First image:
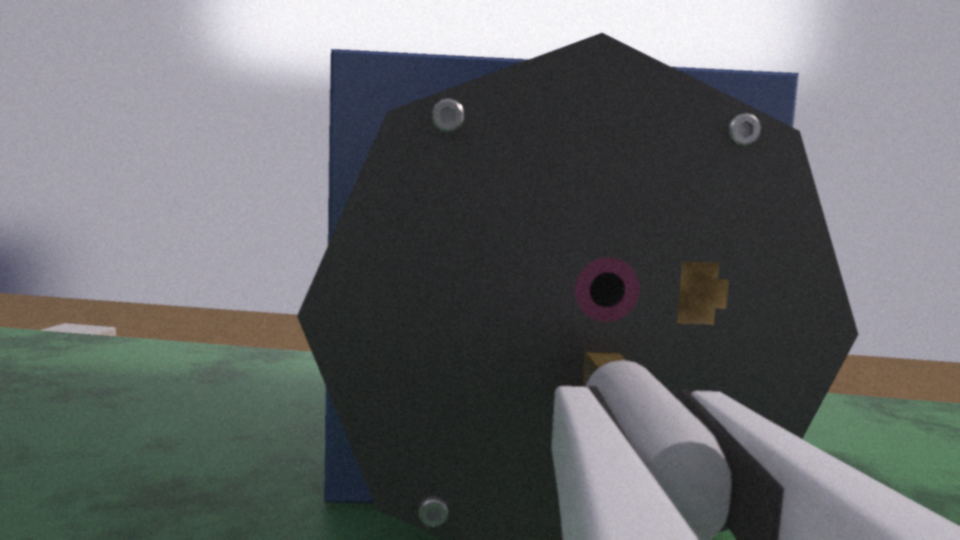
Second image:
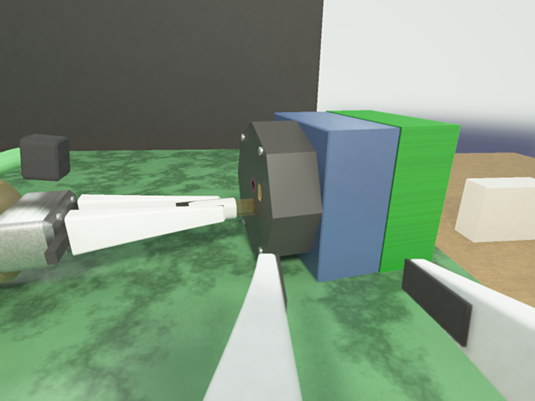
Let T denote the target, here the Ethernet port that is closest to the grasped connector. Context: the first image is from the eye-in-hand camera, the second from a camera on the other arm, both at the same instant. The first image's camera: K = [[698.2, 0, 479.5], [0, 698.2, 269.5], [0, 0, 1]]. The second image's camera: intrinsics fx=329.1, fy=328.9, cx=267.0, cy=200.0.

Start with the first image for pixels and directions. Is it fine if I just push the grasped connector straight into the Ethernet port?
Yes. It's lined up and straight, so guide it straight in.
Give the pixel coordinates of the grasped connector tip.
(601,381)
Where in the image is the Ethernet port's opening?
(600,382)
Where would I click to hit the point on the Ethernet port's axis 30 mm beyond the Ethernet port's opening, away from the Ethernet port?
(642,439)
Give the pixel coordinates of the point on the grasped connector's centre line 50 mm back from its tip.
(684,493)
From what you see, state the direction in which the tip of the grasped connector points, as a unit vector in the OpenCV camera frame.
[-0.04, -0.13, 0.99]
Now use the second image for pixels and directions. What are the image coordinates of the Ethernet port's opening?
(253,206)
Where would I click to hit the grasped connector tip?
(253,206)
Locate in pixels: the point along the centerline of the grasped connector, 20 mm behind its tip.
(228,208)
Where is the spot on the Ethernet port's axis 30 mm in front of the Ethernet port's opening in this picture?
(216,210)
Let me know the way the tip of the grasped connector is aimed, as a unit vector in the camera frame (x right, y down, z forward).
[0.96, -0.08, 0.27]
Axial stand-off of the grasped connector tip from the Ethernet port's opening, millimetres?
0.2 mm
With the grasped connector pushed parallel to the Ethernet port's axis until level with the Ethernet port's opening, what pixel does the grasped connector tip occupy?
(253,206)
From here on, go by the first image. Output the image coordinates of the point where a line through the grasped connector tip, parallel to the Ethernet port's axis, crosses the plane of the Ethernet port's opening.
(600,381)
